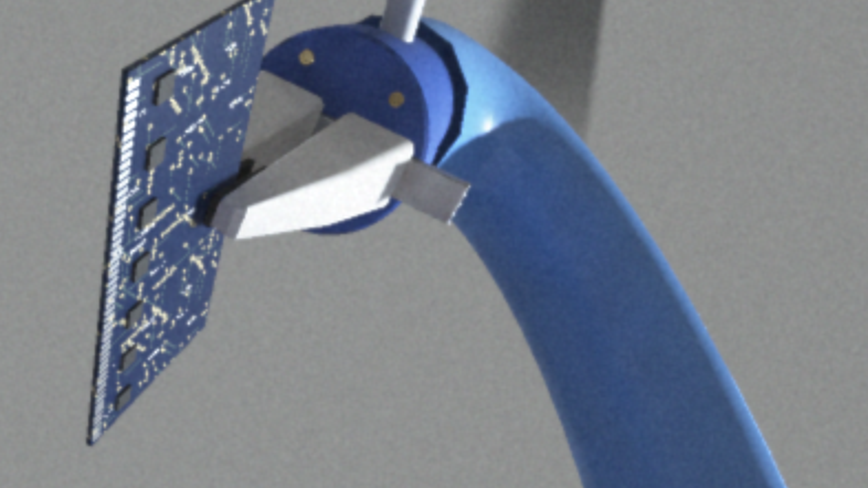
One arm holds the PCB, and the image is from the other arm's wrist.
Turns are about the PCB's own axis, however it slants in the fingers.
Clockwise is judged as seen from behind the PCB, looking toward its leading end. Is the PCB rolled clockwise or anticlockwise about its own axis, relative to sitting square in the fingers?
Clockwise

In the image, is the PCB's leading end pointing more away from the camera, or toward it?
Toward

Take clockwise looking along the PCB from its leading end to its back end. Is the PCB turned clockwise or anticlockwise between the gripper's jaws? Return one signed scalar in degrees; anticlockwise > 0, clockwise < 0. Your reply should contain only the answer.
5
